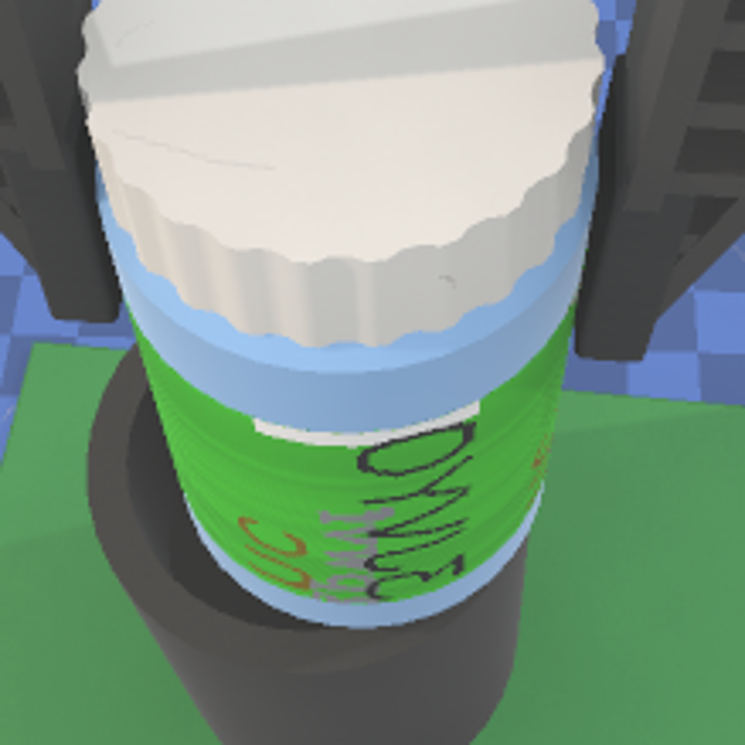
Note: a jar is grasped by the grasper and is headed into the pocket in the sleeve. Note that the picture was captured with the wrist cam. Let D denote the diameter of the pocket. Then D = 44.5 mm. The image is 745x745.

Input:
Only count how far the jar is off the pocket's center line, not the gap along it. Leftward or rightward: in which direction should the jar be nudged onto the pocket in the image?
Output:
Leftward

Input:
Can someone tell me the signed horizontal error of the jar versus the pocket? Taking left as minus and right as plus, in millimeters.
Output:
+6.1 mm

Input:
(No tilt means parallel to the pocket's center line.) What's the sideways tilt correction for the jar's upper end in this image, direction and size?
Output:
Left, 2°

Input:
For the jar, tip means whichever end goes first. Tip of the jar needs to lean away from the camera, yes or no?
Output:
Yes

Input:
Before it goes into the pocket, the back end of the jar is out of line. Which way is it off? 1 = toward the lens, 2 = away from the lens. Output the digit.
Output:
2

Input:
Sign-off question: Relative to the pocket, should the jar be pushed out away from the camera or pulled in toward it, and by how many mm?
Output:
Out away from the camera, 3.1 mm

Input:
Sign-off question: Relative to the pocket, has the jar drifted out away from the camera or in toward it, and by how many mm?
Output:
In toward the camera, 3.1 mm
